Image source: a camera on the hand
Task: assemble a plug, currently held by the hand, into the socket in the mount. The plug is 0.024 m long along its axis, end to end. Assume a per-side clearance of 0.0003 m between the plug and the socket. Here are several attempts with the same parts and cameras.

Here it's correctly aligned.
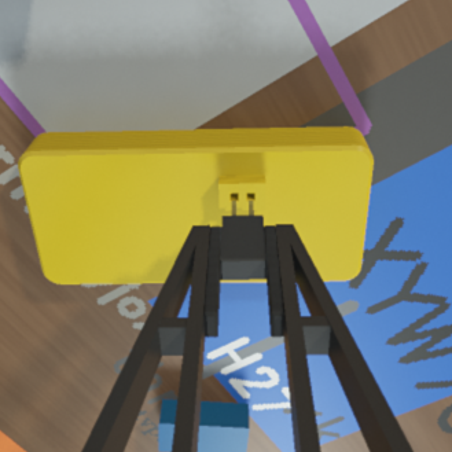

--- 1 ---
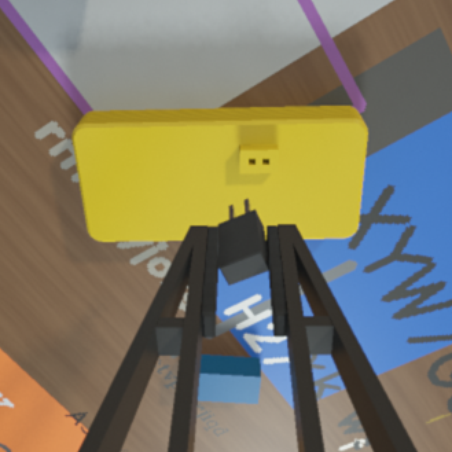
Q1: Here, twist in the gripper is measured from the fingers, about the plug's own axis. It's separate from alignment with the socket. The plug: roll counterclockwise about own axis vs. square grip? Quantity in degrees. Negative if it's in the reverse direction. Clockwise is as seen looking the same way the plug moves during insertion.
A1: +23
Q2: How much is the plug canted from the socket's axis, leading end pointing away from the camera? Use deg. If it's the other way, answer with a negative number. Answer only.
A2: 0
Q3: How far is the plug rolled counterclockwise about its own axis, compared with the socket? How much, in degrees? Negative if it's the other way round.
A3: +23
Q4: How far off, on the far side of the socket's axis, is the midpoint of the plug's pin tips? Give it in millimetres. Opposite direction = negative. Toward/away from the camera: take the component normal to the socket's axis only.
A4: -3.4
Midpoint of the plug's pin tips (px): (239, 204)
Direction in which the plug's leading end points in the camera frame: [-0.02, -0.50, 0.87]

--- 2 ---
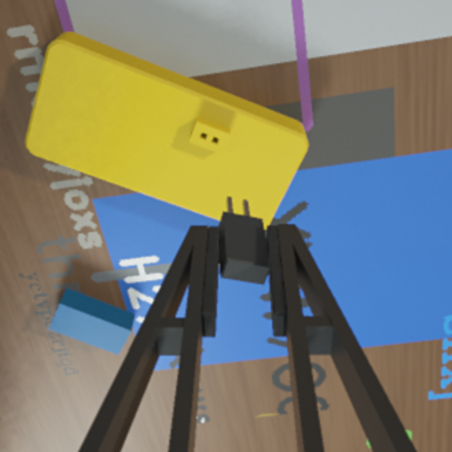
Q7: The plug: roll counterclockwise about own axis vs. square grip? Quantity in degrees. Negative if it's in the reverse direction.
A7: -16
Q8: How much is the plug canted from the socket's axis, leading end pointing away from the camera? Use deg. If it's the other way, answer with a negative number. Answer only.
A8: -3
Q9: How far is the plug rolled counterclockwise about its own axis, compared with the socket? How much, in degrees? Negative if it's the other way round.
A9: +8
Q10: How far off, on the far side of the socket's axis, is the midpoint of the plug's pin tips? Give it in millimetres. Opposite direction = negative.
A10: -4.3
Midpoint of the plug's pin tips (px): (236, 200)
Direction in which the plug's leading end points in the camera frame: [-0.05, -0.56, 0.83]

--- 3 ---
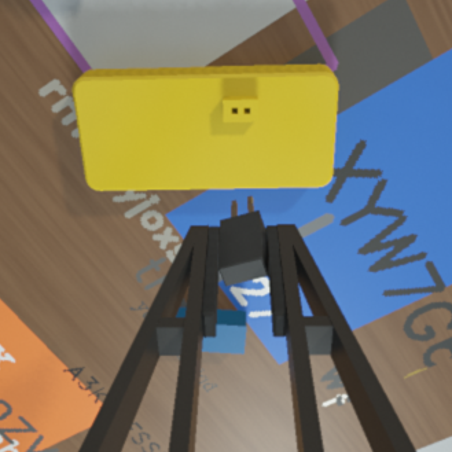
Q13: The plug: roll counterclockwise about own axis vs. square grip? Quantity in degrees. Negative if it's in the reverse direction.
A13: +16
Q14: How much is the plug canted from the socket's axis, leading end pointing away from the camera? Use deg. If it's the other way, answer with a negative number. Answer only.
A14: -6
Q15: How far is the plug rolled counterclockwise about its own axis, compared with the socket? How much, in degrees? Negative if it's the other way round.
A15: +16
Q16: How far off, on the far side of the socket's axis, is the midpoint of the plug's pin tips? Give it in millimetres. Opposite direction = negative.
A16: +4.1
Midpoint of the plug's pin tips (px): (242, 200)
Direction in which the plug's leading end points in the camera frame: [0.01, -0.56, 0.83]

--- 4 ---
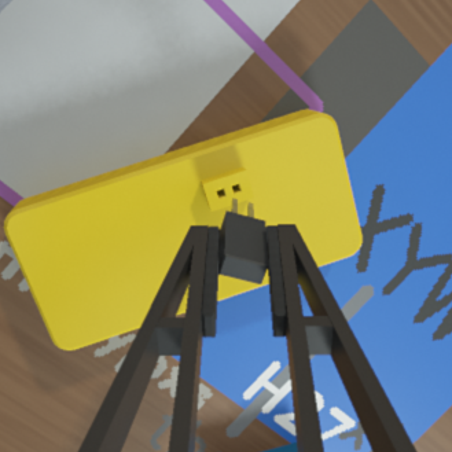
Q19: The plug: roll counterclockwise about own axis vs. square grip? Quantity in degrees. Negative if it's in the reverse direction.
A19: -18
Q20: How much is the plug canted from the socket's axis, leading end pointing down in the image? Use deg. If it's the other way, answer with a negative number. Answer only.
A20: -15
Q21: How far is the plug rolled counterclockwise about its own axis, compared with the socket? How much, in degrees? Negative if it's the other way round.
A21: -31
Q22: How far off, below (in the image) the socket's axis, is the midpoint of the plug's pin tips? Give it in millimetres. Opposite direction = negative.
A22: +1.4
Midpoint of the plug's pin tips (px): (242, 202)
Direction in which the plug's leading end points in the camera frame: [0.02, -0.52, 0.85]

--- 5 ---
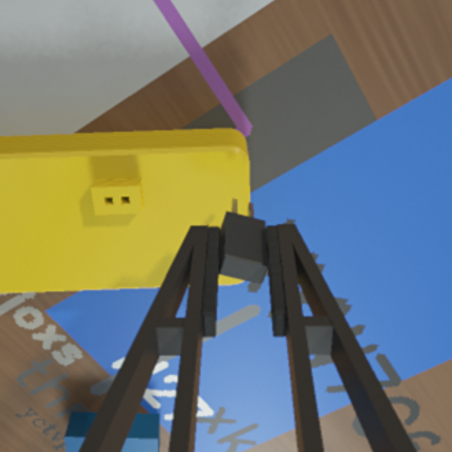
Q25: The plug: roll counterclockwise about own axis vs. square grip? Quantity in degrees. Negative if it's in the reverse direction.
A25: -17
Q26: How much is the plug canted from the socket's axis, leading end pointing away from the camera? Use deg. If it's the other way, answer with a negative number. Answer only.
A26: -2
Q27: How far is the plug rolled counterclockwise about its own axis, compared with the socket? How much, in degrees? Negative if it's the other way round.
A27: -17
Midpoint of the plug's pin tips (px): (242, 202)
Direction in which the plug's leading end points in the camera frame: [0.02, -0.52, 0.85]
